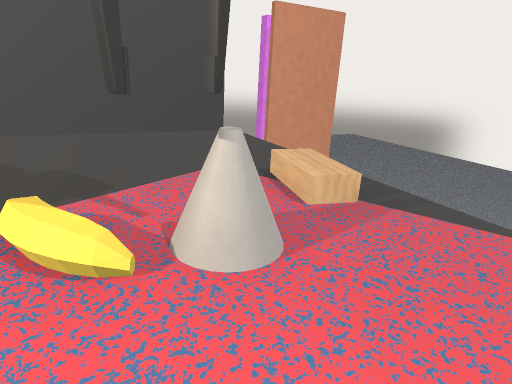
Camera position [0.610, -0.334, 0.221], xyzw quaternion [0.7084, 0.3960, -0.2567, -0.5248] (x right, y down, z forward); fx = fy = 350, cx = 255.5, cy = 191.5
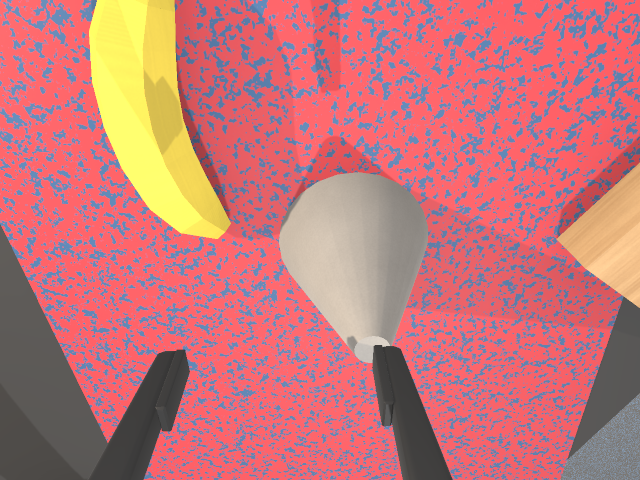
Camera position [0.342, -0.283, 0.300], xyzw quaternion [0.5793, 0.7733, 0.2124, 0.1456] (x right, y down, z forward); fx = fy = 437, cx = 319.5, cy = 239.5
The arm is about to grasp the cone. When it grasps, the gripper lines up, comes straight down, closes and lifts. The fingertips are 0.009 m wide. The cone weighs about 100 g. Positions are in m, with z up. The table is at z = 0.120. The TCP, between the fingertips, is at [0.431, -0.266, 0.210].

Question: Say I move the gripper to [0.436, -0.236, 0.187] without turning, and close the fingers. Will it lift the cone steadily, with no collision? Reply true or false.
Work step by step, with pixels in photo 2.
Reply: Open fingertips: [290, 336] and [442, 333]
Their height above the table: 0.067 m
Way in: clear.
The fingers overlap it by 0.005 m from their tips.
Width at the pads: 0.015 m
Once gripped, the pads press on it about 20° from head-on.
Weight: about 100 g
Center of mass: [357, 267], 0.002 m horizontally from the middle of where it's gripped
The pads can hold that.
Answer: true
